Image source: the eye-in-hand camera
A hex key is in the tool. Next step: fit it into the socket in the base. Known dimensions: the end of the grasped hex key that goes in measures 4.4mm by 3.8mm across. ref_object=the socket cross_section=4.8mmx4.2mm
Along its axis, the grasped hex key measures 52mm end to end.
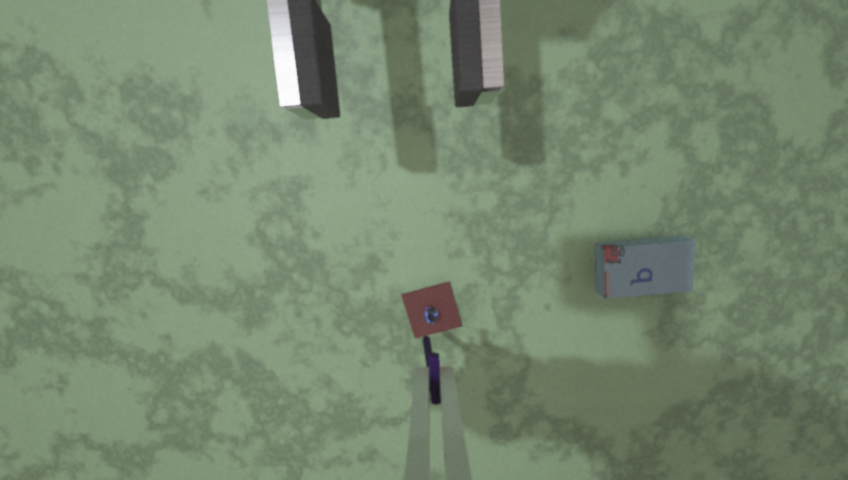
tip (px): (426, 339)
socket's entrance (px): (431, 317)
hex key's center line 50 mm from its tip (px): (435, 396)
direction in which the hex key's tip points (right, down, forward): [-0.07, -0.19, 0.98]
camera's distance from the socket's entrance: 22.1 cm
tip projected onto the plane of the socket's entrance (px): (426, 322)

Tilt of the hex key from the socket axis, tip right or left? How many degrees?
left, 5°

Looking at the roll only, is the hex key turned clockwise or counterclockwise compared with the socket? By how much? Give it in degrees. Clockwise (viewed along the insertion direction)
Hard to tell from this view: somewhere between 40° clockwise and 8° clockwise. A closer look or another angle would help.

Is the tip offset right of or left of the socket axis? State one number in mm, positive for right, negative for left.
-2.5

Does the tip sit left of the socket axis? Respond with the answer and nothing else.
yes

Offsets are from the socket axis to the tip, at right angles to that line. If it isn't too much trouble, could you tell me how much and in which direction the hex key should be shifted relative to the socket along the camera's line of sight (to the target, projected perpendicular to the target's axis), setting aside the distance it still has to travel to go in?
3.3 mm toward the camera

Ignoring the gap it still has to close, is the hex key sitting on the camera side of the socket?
No

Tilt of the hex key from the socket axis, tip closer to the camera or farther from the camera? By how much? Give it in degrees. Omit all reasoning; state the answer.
farther, 1°
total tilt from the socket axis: 5°
